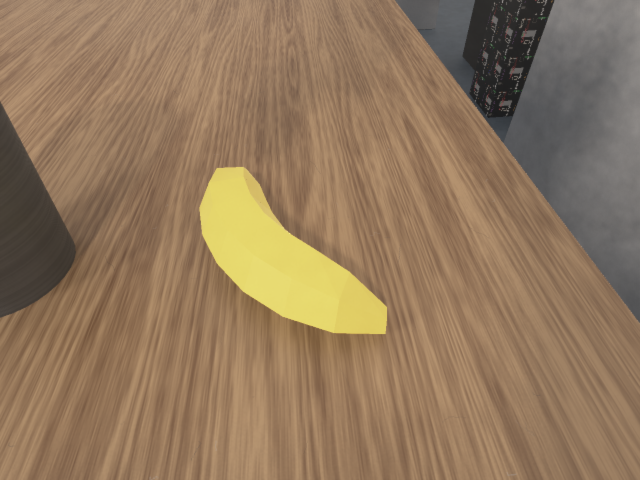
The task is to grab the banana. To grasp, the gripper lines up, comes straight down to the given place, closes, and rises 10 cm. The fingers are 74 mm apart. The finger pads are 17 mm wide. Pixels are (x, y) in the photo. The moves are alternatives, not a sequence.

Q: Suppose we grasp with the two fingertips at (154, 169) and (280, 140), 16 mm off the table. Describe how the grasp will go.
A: The fingers miss it, and close on air.

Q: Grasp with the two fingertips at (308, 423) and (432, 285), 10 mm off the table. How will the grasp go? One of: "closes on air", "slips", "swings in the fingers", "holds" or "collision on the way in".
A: slips
